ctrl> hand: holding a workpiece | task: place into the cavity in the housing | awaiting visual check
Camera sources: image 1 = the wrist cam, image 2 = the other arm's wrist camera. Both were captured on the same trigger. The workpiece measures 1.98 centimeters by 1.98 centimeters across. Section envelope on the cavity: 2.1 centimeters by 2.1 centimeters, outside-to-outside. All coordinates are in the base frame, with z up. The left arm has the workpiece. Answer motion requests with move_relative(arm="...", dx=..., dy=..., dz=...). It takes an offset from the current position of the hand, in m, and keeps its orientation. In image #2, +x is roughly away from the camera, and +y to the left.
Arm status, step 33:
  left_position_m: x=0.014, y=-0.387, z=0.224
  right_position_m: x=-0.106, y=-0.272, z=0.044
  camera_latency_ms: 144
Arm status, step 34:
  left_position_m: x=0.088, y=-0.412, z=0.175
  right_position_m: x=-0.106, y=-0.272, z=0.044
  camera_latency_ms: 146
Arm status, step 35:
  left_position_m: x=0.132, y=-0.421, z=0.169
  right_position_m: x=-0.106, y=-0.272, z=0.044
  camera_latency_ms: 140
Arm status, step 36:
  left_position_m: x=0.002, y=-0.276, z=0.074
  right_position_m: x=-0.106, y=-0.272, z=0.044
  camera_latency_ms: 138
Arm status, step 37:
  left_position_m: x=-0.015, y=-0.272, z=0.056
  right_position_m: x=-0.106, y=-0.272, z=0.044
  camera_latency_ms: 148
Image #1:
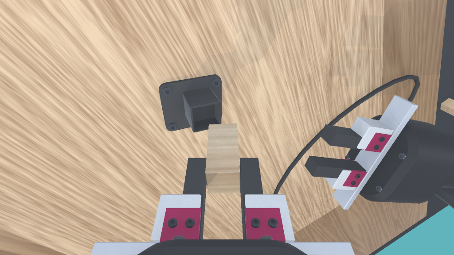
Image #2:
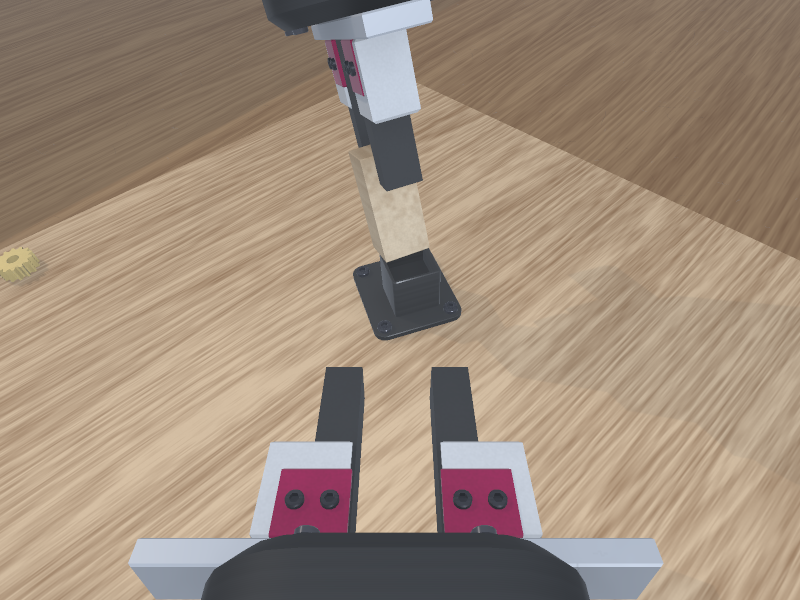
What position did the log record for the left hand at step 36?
x=0.002, y=-0.276, z=0.074
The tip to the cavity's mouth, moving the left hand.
move_relative(arm="left", dx=0.009, dy=-0.003, dz=-0.017)
